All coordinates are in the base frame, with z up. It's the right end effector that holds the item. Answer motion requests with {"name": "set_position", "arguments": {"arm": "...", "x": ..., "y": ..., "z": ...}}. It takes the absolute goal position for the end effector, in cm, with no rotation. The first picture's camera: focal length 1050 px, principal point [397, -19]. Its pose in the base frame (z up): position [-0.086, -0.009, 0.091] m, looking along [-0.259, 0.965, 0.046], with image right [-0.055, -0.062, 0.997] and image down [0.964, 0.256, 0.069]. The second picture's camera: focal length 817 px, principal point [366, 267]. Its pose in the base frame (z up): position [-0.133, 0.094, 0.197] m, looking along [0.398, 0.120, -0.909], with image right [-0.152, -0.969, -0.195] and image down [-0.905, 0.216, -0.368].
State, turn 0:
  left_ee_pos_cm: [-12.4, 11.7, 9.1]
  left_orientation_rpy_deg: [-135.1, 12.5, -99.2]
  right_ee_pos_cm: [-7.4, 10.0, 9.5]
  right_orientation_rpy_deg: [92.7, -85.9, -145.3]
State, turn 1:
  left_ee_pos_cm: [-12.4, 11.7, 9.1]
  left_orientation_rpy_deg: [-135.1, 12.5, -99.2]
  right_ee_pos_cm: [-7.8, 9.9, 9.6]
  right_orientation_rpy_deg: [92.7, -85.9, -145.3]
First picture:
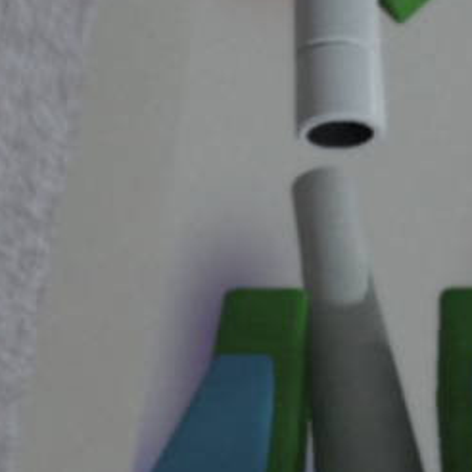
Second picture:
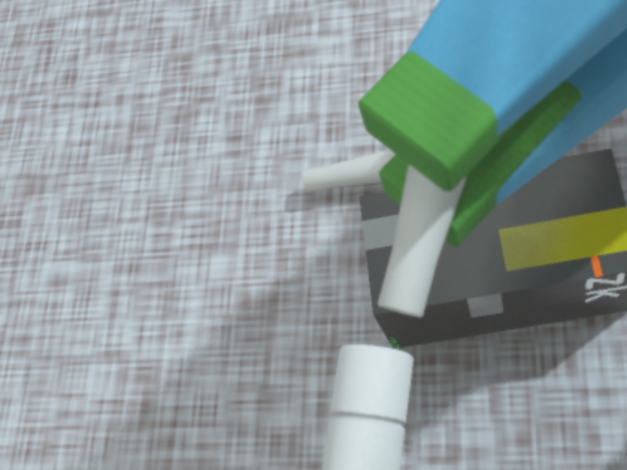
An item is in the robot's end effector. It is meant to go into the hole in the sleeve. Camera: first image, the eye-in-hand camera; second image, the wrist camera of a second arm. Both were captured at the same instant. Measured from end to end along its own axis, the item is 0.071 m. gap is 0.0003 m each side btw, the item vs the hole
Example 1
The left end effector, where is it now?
[-12.4, 11.7, 9.1]
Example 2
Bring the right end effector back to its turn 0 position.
{"name": "set_position", "arguments": {"arm": "right", "x": -7.4, "y": 10.0, "z": 9.5}}
